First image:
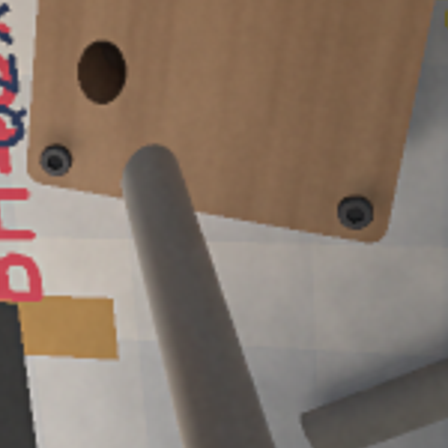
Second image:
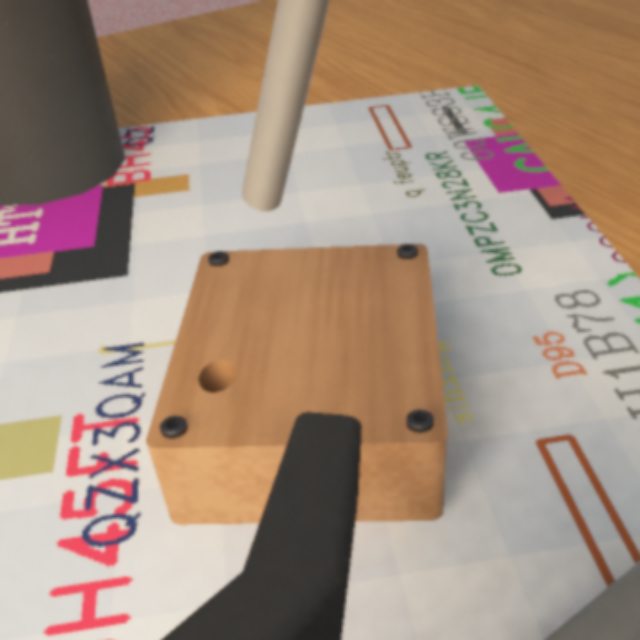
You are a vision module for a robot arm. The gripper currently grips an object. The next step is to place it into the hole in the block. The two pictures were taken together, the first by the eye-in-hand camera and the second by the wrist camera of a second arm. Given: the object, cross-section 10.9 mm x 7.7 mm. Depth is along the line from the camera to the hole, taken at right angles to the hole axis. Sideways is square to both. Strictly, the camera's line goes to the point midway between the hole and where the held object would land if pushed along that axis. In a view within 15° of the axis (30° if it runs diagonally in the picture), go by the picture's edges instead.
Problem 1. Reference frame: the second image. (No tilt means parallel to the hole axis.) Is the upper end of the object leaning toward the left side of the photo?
No
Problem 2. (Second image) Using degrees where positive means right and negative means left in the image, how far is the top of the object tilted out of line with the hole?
17°
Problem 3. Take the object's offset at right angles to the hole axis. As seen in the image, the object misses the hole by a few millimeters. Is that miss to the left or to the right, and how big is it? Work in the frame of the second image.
To the right, 15.1 mm
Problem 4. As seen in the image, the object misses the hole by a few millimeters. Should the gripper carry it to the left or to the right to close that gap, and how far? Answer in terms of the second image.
To the left, 15.1 mm
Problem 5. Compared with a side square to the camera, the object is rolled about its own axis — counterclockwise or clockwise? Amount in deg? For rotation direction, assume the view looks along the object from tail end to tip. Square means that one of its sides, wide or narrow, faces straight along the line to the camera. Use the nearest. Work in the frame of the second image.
1° counterclockwise
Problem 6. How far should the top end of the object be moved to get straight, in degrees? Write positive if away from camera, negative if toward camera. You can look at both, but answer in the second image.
+9°
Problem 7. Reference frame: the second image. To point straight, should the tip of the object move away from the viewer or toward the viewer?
toward
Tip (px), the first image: (150, 180)
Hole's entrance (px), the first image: (101, 72)
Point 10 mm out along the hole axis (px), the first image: (89, 92)
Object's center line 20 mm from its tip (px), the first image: (176, 270)
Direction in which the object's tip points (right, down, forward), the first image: [-0.01, -0.44, 0.90]
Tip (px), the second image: (262, 194)
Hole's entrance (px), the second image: (217, 375)
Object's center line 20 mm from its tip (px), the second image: (284, 92)
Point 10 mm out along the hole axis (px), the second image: (209, 339)
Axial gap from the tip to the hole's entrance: 41.7 mm
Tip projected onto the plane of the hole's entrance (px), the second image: (285, 369)
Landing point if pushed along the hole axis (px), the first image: (192, 77)
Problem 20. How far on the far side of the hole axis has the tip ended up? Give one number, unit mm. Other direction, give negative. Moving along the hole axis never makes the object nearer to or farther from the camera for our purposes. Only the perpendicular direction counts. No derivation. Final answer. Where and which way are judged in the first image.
-6.6
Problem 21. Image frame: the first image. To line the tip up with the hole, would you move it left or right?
Left
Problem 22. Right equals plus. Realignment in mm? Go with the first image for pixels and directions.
-13.7 mm
